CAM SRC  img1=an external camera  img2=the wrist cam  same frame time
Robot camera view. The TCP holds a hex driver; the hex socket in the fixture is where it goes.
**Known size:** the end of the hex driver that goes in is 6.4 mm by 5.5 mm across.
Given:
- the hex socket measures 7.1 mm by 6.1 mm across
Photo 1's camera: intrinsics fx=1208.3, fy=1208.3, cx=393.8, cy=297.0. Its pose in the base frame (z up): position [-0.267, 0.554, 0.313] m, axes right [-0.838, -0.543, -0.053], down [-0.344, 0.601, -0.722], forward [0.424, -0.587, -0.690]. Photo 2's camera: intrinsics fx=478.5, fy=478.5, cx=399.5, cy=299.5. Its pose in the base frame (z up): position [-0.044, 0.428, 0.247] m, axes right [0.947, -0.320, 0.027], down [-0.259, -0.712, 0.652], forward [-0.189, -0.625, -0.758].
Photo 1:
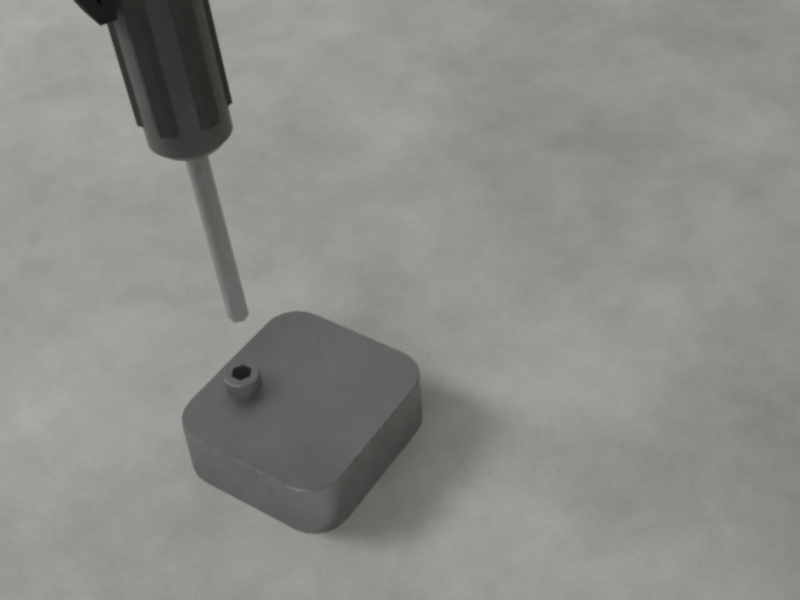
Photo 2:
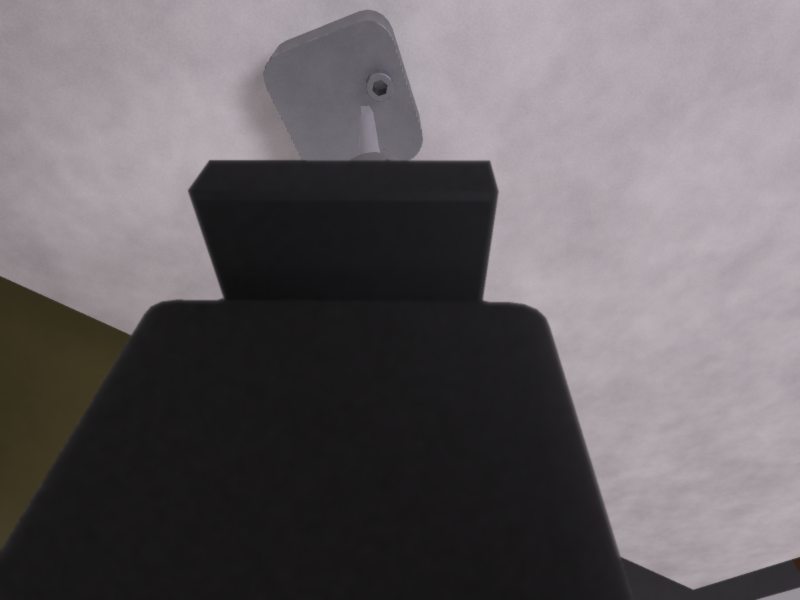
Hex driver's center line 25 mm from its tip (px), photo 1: (221, 253)
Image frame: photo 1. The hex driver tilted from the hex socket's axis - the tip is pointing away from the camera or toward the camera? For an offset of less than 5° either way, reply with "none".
none
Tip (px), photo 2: (365, 112)
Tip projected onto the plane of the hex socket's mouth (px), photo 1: (251, 381)
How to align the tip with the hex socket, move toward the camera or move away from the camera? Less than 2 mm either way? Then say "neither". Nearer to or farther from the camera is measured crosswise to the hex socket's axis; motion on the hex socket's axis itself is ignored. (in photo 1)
Away
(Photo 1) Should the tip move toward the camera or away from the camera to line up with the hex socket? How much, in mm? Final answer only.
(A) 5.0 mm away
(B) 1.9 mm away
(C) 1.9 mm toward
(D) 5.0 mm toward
A
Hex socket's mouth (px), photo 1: (241, 372)
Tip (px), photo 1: (238, 316)
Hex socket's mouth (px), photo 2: (379, 88)
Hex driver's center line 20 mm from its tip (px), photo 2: (367, 131)
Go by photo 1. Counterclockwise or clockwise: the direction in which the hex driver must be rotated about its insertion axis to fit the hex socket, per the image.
counterclockwise
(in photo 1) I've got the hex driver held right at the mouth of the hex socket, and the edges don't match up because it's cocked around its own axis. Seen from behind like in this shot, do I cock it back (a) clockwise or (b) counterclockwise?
b
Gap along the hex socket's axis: 29.3 mm
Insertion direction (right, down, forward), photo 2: [-0.03, -0.65, 0.76]
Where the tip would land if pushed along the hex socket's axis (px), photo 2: (367, 88)
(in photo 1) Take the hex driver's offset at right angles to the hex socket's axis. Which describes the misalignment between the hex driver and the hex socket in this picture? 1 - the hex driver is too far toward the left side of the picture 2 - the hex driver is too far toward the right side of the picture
2
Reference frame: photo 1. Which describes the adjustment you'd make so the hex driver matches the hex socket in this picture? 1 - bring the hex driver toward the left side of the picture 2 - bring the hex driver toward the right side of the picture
1
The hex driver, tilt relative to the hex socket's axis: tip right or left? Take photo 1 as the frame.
Right
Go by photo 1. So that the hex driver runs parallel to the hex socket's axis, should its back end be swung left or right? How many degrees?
2.7° right
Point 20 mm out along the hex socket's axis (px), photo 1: (232, 329)
